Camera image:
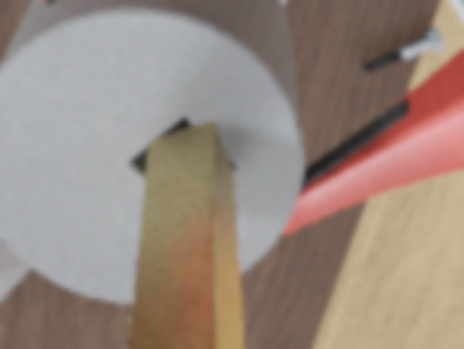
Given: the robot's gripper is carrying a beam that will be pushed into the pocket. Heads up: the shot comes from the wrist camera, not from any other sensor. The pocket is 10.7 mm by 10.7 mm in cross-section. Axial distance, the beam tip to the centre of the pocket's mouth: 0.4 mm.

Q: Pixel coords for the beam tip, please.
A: (192, 160)

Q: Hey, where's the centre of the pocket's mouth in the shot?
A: (182, 165)

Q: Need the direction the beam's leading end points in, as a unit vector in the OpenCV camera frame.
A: [-0.07, -0.34, 0.94]

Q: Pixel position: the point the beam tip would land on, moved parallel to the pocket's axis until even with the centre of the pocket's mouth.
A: (192, 159)

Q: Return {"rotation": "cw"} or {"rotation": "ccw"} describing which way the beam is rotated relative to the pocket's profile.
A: {"rotation": "cw"}

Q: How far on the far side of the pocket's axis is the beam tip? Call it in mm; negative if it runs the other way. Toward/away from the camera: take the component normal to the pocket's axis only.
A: -1

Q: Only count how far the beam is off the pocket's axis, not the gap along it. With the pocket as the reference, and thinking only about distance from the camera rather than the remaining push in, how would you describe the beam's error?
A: Closer to the camera than the target

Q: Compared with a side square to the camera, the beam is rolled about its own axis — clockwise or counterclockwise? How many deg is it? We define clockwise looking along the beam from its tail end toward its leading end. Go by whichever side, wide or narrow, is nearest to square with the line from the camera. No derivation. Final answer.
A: 21° counterclockwise

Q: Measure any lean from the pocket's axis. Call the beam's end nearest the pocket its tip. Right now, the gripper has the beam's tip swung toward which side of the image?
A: Left

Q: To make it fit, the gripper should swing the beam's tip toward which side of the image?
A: Right

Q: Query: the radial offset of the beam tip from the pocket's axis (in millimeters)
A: 2
